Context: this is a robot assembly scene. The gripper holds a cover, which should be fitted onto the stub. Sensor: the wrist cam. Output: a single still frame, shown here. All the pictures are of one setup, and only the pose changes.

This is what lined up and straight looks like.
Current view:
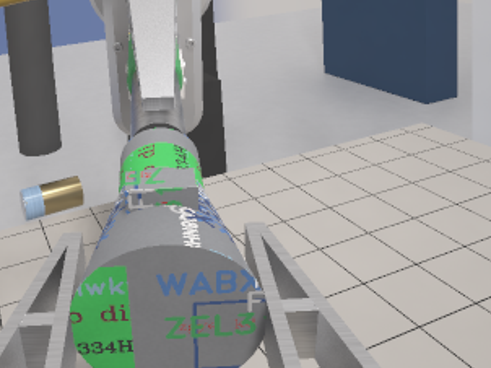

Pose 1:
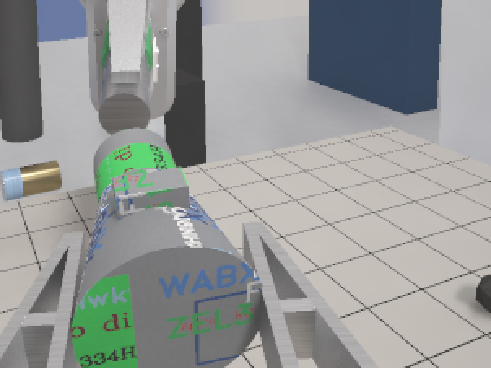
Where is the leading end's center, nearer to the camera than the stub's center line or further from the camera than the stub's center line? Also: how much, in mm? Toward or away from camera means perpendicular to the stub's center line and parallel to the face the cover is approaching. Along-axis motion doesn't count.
nearer, 2.5 mm
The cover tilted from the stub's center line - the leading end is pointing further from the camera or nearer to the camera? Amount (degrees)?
nearer, 1 deg
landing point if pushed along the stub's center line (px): x=133, y=109

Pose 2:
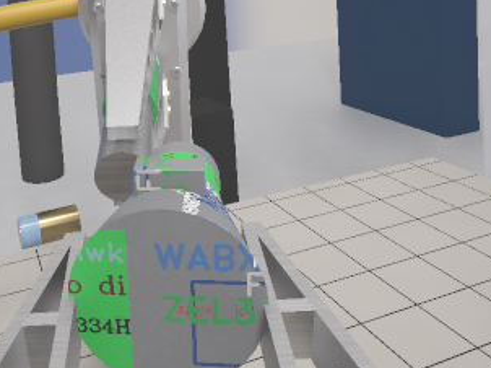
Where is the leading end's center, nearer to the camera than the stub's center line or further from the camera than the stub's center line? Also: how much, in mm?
nearer, 2.6 mm
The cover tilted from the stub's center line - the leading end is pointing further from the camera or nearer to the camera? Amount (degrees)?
further, 8 deg
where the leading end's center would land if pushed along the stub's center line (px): x=180, y=170

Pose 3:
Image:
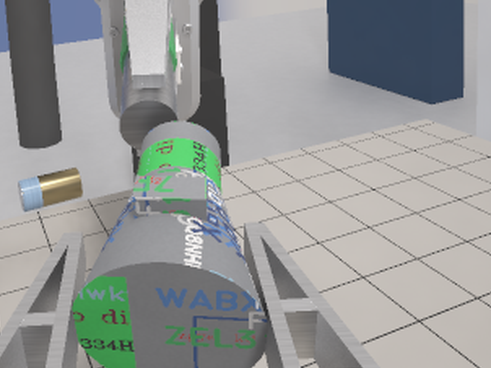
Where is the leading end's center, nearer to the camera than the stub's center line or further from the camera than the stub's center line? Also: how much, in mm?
further, 5.2 mm
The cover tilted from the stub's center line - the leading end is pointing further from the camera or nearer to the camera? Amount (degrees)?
nearer, 5 deg
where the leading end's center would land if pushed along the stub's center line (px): x=179, y=140

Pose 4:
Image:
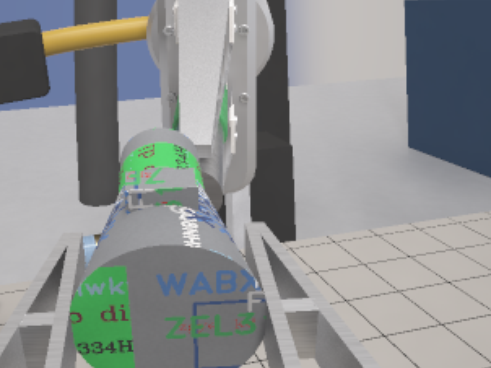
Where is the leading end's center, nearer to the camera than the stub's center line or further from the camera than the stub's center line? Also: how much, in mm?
nearer, 11.8 mm
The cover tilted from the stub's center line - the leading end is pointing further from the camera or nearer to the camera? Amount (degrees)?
nearer, 5 deg
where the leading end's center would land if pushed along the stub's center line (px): x=161, y=152
